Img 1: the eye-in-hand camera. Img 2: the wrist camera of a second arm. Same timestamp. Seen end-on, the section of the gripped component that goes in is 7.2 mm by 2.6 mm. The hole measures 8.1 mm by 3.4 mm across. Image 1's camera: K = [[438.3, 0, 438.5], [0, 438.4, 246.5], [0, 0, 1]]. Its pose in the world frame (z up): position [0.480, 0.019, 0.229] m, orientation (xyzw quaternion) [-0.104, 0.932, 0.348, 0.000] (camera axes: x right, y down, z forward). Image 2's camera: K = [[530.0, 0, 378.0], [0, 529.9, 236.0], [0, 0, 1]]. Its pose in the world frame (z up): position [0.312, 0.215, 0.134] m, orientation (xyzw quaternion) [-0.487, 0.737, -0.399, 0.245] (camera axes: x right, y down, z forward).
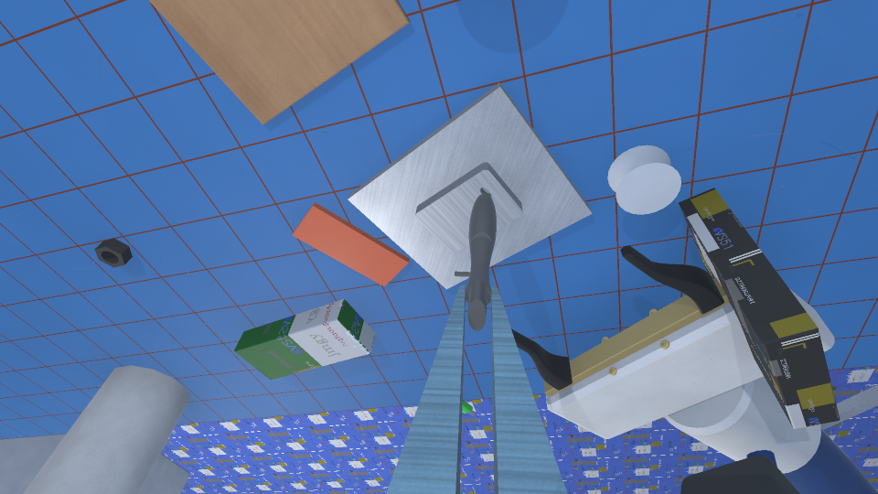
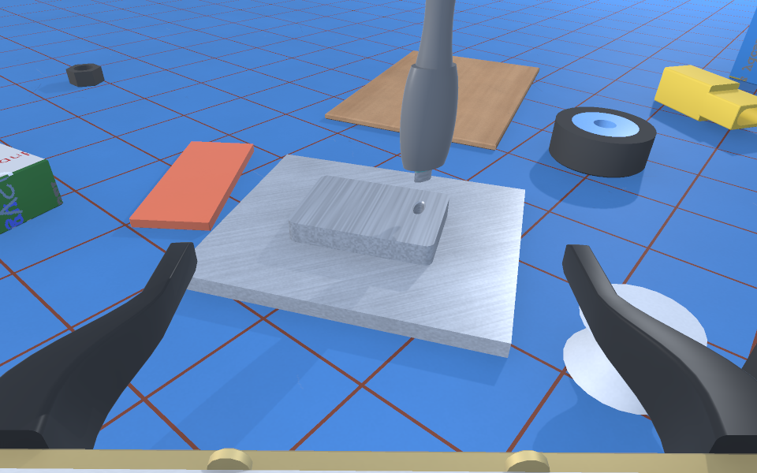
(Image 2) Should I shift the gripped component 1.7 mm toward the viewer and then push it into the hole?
Not yet. Swing the gripped component's rear end 4.3 degrees toward the viewer, pivoting on its tip. Roll it 36.5 degrees anticlockwise, as seen from its rear end. Then make that move, and guide it straight in.
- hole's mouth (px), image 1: [486, 194]
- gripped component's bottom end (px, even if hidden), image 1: [484, 202]
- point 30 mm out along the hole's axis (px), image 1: [486, 230]
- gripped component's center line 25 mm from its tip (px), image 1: [482, 231]
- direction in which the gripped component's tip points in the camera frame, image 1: [0.12, -0.60, 0.79]
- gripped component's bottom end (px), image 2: [422, 180]
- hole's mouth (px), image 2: [418, 207]
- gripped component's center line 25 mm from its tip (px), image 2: [430, 104]
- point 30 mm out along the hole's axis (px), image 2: [425, 123]
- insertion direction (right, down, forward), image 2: [-0.03, 0.83, 0.56]
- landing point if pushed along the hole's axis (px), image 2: [420, 204]
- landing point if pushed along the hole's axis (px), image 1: [484, 191]
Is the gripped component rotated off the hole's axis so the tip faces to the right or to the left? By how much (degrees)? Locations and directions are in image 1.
right, 2.3 degrees
